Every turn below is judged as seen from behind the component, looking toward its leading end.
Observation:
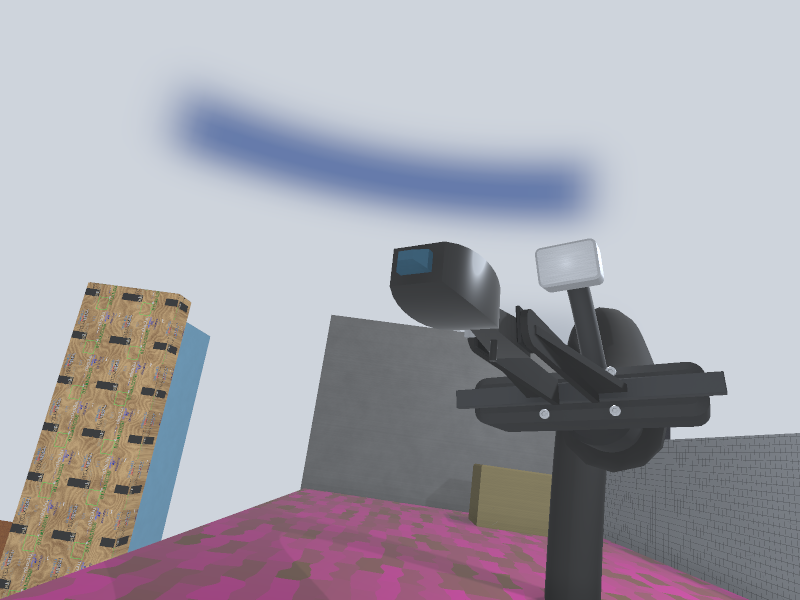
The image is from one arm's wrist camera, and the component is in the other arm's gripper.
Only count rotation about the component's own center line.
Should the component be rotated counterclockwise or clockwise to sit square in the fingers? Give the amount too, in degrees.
5° clockwise
